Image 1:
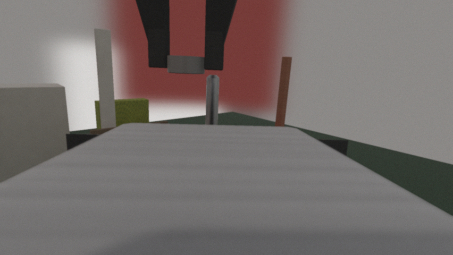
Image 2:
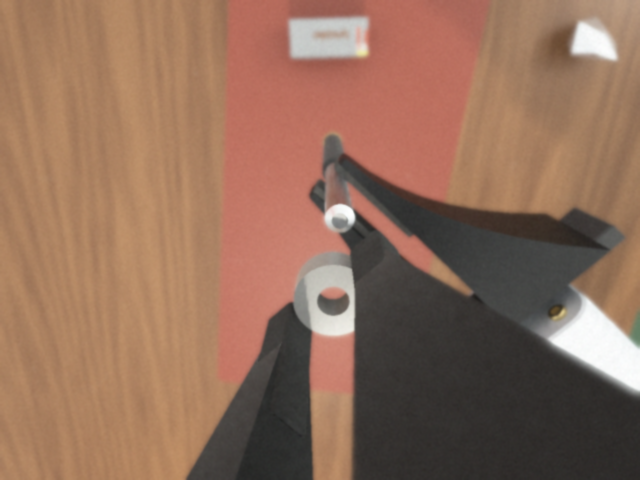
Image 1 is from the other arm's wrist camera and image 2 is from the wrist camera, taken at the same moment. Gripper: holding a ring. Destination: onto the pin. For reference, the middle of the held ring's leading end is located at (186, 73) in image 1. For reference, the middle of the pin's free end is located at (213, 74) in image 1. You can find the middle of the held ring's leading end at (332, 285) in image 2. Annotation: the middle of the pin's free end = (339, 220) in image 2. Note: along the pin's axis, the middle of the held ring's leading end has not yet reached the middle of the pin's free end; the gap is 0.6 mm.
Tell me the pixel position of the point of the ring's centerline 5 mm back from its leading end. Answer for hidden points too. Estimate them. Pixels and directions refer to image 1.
(186, 61)

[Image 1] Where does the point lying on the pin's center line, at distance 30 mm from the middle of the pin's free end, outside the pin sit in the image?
(215, 9)

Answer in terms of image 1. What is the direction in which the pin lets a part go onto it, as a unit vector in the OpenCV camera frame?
[-0.04, 0.97, 0.24]

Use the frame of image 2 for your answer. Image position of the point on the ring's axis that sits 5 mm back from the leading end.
(333, 296)

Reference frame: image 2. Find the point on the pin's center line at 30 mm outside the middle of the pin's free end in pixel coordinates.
(346, 286)

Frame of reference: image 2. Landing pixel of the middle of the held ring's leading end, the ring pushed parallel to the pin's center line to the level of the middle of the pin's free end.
(332, 284)

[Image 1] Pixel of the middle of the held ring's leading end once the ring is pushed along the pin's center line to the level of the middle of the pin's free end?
(186, 74)

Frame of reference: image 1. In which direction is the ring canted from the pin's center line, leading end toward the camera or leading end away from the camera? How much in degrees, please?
0.0 degrees

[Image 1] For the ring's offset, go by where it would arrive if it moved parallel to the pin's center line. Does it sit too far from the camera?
No.

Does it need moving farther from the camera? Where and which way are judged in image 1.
Yes.
